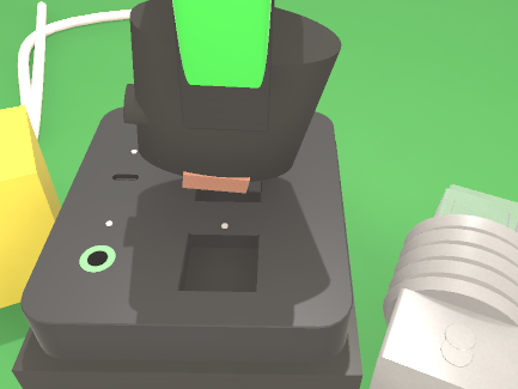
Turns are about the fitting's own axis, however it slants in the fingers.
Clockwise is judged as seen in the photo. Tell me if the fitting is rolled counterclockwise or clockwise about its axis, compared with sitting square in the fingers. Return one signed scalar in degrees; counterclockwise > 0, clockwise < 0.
5.3

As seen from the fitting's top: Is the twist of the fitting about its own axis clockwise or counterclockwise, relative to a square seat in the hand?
Counterclockwise
